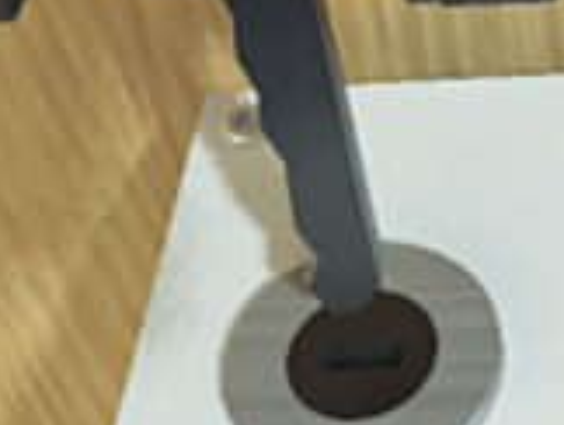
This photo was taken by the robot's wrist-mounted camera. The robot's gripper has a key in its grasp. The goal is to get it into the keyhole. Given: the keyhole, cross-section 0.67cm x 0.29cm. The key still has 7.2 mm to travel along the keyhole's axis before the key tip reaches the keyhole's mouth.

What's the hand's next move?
It's lined up and straight, so push it straight in.
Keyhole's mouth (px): x=362, y=353
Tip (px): x=347, y=298
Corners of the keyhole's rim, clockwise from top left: x=324, y=339, x=405, y=336, x=401, y=366, x=319, y=370
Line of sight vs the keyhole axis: 37°
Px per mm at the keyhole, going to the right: 12.7
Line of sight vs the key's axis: 39°
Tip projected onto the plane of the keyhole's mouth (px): x=362, y=353
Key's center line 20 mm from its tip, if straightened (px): x=299, y=121
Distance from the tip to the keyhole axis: 0.0 mm
